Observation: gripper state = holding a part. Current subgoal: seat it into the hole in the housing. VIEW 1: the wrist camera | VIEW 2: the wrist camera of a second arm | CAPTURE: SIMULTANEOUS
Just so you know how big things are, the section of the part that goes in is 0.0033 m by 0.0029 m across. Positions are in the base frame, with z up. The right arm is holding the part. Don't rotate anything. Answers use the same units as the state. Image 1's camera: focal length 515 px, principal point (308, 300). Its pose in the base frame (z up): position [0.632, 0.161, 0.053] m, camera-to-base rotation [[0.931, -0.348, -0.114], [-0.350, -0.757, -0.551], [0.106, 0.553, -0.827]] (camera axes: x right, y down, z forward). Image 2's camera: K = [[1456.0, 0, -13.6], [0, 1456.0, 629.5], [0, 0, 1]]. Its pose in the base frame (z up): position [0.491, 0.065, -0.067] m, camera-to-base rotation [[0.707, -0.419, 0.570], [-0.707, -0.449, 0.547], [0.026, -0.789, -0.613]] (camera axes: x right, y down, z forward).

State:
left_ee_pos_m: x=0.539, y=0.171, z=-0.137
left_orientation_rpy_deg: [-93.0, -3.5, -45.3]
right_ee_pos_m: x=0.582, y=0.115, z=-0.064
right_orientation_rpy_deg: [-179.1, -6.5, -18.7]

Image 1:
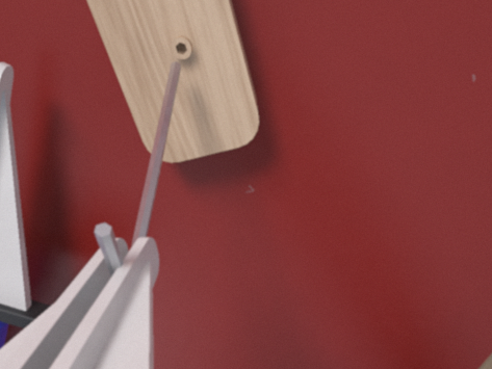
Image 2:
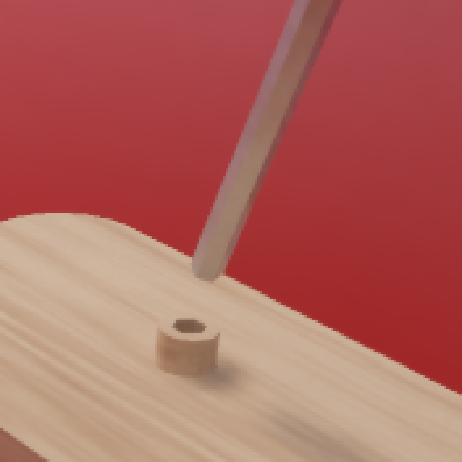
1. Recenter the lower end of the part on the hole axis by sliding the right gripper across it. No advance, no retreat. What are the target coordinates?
x=0.585, y=0.118, z=-0.064
